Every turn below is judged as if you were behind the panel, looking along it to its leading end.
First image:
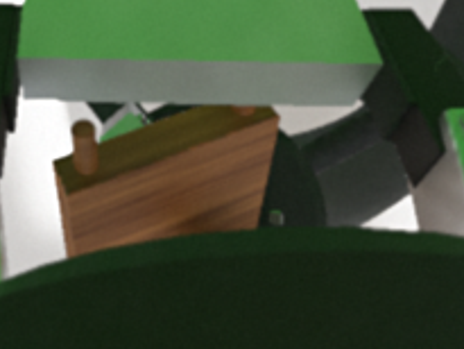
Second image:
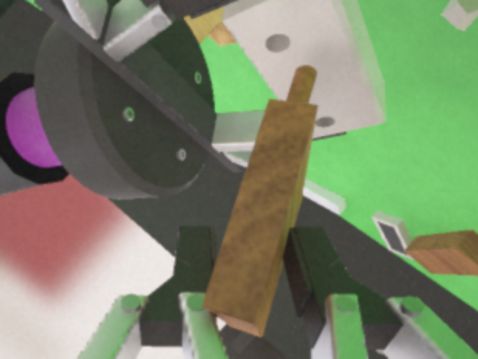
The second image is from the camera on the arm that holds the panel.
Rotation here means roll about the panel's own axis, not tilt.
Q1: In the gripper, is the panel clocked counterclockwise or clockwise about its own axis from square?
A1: counterclockwise
